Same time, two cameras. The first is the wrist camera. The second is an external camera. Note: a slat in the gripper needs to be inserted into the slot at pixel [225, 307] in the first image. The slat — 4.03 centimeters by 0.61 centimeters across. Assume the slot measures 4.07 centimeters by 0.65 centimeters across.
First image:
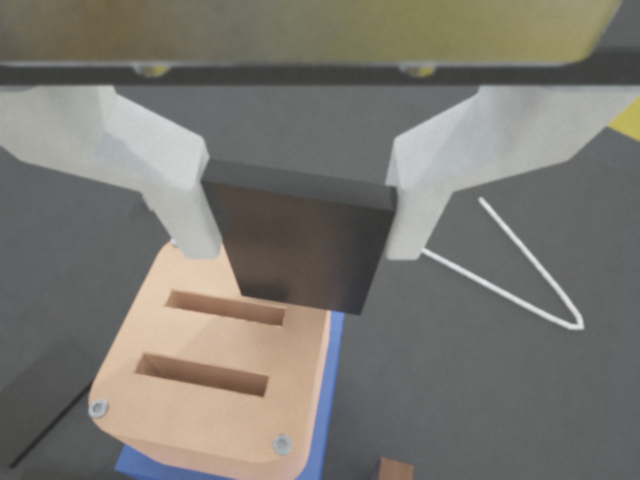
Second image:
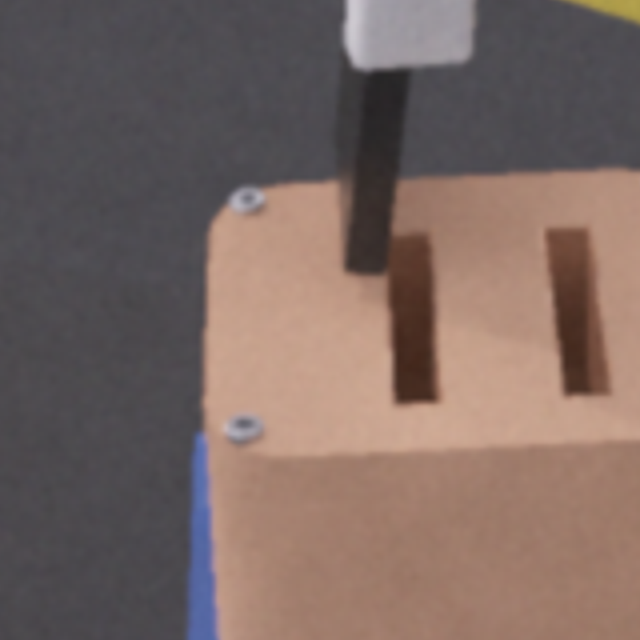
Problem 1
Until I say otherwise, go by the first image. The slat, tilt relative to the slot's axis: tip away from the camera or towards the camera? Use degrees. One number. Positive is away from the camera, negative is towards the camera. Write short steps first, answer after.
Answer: Tip at (302, 297)
50 mm back along its center line: (300, 218)
If it were straight, that would be at (297, 195)
The difference has a component of 21.7 px towards the camera
At about 3.22 px/mm, that's 21.7 / 3.22 = 6.7 mm
Its upper end leans asin(6.7 / 50) = 8° that way, so its tip points away from the camera
So: 8

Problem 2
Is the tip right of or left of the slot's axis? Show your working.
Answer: Tip at (302, 297), slot at (225, 307)
Gap along the axis ≈ 2.4 mm
Pushed straight in, it lands at (302, 301)
Its miss has a component of 77.0 px right
Scale that way ≈ 2.98 px/mm
Offset = 77.0 / 2.98 = 25.8 mm
So: Right

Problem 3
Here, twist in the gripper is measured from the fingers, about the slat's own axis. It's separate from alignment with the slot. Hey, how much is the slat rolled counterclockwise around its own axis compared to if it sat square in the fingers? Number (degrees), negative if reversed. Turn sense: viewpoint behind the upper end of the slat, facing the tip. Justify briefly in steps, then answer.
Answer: Across its tip, its midline runs from (243, 288) to (361, 307)
Square in the fingers, that would run from (242, 297) to (361, 298)
So it's rolled about 9° clockwise
So: -9

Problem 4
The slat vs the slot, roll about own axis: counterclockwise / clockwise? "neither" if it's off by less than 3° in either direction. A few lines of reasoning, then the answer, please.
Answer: Across its tip, its midline runs from (243, 288) to (361, 307)
Matched to the slot, that would run from (244, 287) to (361, 308)
So it's rolled about 1° counterclockwise
So: neither
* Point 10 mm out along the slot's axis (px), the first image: (219, 292)
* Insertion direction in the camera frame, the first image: [-0.01, 0.60, 0.80]
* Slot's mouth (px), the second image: (412, 314)
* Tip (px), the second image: (359, 201)
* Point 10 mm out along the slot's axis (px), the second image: (411, 255)
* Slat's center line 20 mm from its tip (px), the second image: (372, 82)
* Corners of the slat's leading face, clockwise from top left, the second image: (333, 131), (374, 133), (386, 277), (343, 275)
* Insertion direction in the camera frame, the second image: [-0.01, 0.89, 0.46]
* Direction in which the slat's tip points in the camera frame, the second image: [-0.13, 0.90, 0.41]
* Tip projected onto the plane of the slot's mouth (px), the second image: (359, 215)

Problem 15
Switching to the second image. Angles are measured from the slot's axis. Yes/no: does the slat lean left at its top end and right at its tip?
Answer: no

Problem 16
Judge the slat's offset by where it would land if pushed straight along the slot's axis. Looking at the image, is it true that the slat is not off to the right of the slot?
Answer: Yes

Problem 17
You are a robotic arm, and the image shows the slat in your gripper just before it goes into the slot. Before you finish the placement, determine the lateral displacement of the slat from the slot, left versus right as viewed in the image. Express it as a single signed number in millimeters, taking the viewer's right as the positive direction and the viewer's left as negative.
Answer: -7.2 mm

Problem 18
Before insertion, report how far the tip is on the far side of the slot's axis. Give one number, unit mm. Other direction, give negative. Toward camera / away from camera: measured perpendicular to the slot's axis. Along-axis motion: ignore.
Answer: 25.2

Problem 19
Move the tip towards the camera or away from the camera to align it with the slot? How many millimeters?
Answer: Towards, 25.2 mm
